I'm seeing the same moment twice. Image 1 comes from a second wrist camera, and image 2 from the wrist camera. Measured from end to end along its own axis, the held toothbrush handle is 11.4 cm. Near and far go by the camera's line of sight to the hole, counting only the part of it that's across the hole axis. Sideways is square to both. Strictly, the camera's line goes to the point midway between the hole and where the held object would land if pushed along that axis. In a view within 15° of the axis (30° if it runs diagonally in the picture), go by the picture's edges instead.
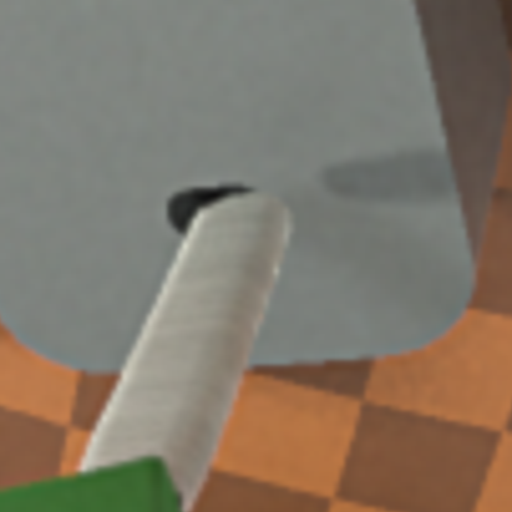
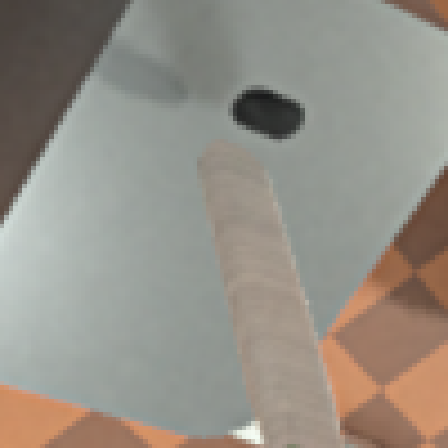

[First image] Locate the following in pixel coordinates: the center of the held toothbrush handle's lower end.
(249, 207)

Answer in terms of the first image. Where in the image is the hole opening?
(216, 212)

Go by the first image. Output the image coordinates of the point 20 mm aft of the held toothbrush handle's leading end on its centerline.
(211, 304)

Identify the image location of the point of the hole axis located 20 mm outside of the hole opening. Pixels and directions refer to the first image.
(163, 322)

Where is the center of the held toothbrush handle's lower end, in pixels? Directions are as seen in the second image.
(227, 153)

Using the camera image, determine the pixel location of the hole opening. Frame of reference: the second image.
(268, 113)

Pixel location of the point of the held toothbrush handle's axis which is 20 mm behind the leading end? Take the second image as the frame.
(253, 252)

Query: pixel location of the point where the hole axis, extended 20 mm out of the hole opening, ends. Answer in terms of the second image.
(318, 198)

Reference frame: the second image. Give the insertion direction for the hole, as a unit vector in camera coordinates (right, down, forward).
[-0.26, -0.58, 0.77]

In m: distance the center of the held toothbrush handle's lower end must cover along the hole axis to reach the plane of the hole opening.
0.007 m

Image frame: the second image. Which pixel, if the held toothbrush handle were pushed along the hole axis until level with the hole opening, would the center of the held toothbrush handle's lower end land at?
(212, 124)

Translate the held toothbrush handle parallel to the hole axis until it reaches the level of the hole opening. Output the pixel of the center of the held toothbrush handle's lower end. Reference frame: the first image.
(265, 171)

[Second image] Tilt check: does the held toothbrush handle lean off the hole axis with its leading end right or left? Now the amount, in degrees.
7° right

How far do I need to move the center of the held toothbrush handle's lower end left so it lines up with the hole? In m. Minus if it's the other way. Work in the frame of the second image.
-0.007

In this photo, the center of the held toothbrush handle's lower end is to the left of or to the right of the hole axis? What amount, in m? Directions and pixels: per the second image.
0.007 m left
